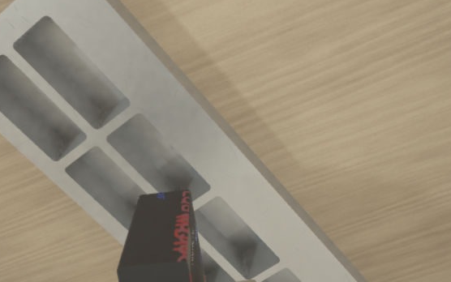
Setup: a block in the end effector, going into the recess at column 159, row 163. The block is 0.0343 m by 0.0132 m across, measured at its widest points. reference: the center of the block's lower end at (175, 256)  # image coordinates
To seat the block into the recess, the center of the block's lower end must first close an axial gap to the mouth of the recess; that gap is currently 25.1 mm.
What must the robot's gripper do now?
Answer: Tilt the block's rear end 4 degrees to the right and 10 degrees away from the viewer, pivoting on its leading end. Roll it 30 degrees anticlockwise, as seen from its rear end. Move the block 4.9 mm to the left and 8.5 mm toward the viewer. Then slide it straight in.
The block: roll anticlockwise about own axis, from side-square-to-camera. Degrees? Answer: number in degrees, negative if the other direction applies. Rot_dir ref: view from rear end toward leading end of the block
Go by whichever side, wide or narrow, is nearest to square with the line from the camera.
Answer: +14
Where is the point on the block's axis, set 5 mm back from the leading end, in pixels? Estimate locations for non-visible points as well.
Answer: (173, 271)
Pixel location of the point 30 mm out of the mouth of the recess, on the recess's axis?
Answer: (155, 245)
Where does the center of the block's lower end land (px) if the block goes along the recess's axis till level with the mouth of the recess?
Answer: (174, 186)
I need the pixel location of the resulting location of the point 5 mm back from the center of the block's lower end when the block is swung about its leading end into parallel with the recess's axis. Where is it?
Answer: (175, 274)
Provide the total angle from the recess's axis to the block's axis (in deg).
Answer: 11 degrees
